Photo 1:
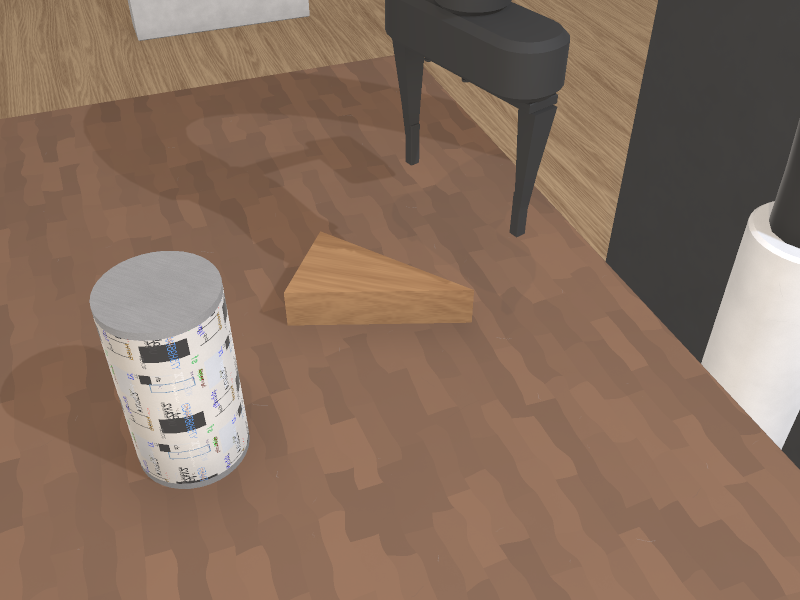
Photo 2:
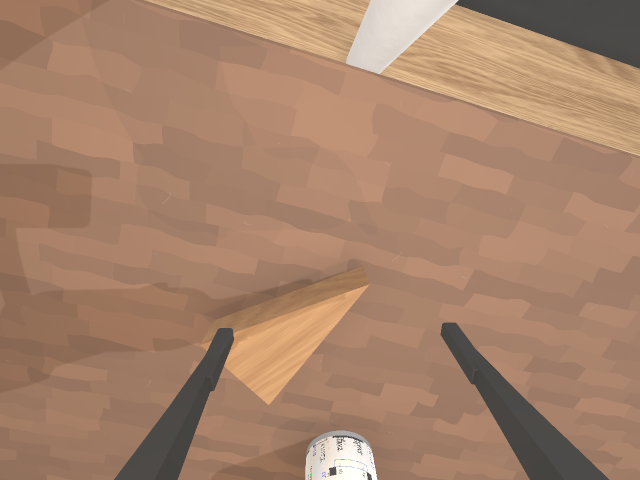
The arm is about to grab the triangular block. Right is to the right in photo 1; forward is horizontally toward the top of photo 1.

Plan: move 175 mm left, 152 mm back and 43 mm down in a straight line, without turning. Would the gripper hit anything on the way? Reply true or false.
false
